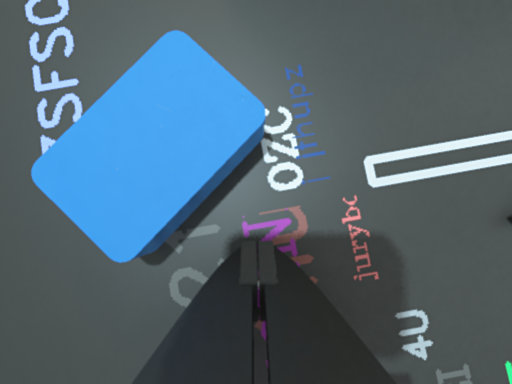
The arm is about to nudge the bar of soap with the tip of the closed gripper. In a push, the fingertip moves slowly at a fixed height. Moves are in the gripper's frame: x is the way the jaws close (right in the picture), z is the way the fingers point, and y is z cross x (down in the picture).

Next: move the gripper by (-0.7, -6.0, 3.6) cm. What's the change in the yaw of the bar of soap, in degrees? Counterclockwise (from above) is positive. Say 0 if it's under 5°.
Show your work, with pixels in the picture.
The push goes from (257, 258) to (235, 92).
In the picture, it goes mostly up.
The center of mass is at (160, 149). Projected to the push's height, it's at (163, 152).
The push's line passes right of the center of mass.
Pushing up, right of the center of mass, turns it counterclockwise.
Answer: 33

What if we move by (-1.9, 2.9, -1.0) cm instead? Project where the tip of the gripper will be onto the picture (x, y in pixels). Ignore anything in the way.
(214, 329)

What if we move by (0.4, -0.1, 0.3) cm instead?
(268, 252)
